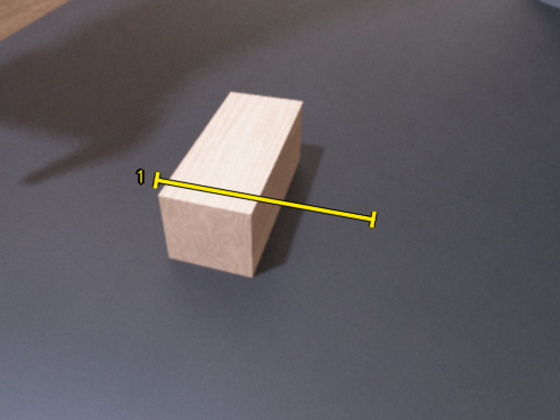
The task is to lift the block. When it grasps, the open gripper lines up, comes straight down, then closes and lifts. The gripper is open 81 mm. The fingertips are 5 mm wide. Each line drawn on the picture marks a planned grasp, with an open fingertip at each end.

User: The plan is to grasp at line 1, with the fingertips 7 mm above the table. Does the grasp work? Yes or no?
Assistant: Yes
